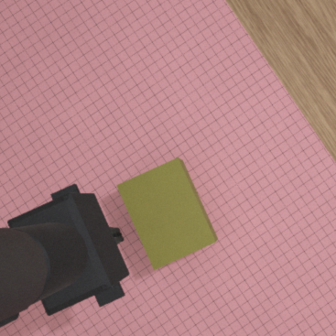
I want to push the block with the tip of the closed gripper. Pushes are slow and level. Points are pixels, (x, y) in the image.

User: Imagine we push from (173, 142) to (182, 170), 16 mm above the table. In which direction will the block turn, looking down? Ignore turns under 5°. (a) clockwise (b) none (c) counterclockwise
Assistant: a
